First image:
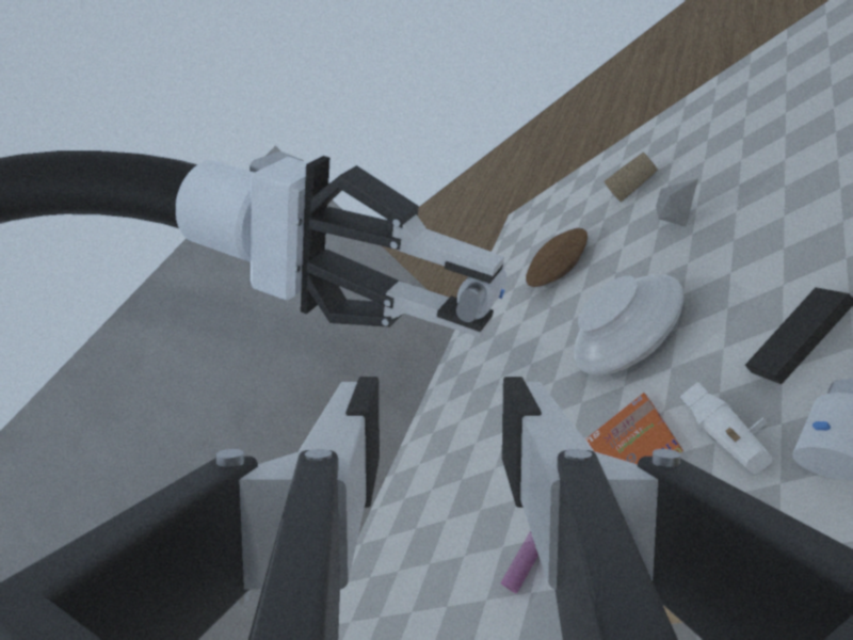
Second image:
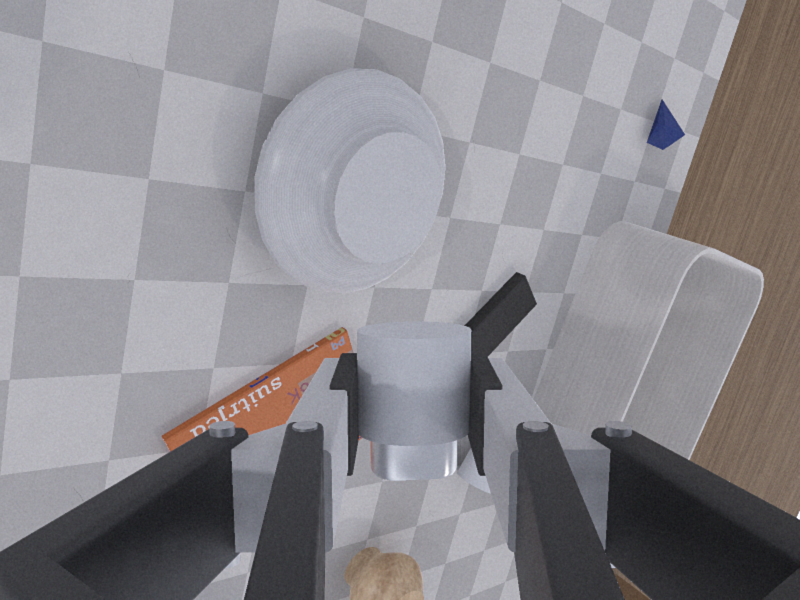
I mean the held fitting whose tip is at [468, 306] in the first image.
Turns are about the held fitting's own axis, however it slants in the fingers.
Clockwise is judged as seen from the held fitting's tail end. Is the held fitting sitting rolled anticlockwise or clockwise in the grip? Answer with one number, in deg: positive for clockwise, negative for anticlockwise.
-5

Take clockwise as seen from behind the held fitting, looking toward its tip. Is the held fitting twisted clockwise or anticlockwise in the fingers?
Anticlockwise

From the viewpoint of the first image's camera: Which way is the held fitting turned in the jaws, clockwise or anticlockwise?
Clockwise

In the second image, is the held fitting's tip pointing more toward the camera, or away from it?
Away
